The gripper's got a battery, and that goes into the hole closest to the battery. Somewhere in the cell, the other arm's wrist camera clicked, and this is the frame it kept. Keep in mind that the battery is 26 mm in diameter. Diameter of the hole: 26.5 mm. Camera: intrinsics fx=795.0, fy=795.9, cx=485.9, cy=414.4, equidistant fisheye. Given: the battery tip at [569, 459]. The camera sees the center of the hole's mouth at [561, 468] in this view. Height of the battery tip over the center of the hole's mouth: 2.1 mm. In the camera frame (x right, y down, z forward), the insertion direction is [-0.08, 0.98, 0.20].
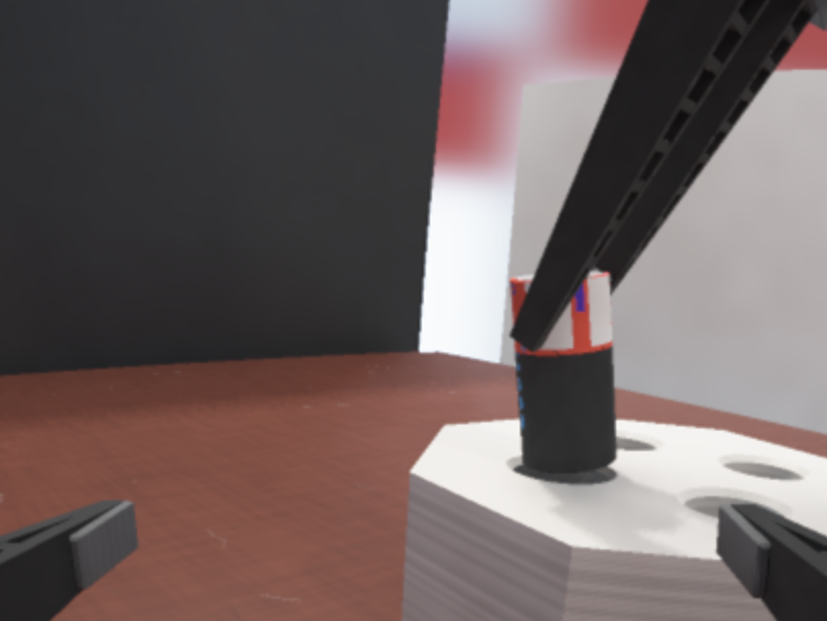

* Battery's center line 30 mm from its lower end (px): [563, 350]
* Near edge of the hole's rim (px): [559, 481]
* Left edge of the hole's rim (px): [513, 462]
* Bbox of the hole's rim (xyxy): [513, 455, 609, 482]
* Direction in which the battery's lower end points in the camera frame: [0.08, 0.97, 0.23]
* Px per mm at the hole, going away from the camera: 0.9
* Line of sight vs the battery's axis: 73°
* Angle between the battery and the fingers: 35°
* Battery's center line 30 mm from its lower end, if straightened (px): [581, 350]

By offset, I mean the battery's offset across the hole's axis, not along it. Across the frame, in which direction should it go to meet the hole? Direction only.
left

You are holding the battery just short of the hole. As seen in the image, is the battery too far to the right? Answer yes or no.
Yes

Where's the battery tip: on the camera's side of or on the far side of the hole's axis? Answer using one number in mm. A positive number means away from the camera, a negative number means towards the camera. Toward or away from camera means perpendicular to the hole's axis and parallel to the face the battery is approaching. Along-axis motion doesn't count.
+2.2

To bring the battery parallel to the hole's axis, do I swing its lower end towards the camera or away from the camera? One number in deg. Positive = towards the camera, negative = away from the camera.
+3

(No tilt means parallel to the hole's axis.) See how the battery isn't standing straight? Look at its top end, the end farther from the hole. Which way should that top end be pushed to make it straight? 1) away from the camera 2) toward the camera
1
